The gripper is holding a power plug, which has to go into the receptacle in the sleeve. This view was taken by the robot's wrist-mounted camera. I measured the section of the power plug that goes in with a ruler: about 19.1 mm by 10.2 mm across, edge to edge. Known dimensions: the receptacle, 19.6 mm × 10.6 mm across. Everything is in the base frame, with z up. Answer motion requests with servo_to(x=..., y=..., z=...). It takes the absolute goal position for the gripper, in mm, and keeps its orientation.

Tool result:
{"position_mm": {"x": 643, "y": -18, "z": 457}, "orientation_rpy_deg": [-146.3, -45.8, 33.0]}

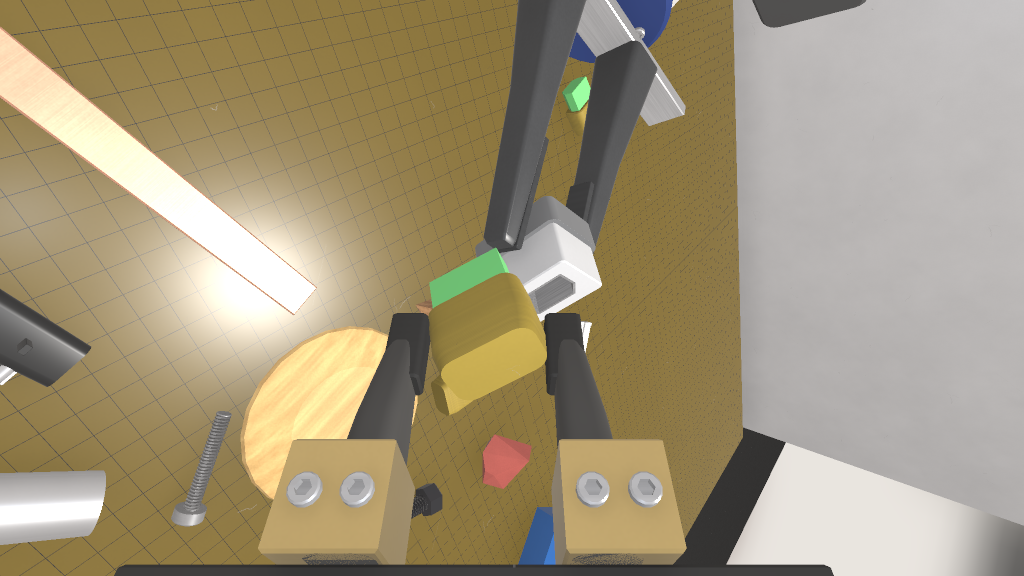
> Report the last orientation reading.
[-146.3, -45.8, 33.0]
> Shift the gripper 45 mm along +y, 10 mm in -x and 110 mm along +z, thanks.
servo_to(x=633, y=27, z=567)
